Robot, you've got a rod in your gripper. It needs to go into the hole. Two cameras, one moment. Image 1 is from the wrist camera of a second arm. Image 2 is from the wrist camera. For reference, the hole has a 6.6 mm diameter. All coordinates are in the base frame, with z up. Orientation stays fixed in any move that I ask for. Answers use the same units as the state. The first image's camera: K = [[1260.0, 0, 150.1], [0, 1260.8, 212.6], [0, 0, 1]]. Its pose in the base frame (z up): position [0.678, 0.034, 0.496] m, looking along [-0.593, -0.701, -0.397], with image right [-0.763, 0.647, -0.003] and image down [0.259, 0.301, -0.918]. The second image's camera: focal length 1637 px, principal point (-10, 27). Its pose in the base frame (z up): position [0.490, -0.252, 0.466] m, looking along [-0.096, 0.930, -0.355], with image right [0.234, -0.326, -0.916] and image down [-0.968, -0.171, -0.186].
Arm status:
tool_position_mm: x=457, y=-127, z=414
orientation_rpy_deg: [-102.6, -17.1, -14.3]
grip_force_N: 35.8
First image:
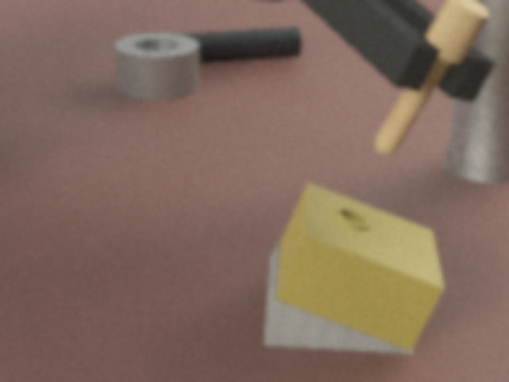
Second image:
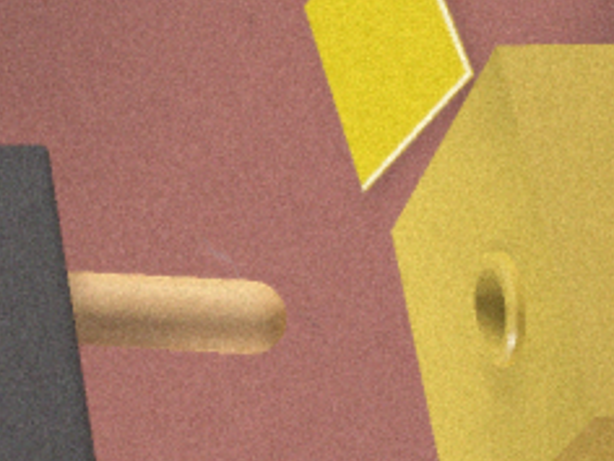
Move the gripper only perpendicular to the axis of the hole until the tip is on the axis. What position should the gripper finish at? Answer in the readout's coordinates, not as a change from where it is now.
x=457, y=-126, z=414
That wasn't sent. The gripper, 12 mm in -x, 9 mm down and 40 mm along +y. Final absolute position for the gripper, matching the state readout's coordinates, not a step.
x=445, y=-87, z=405
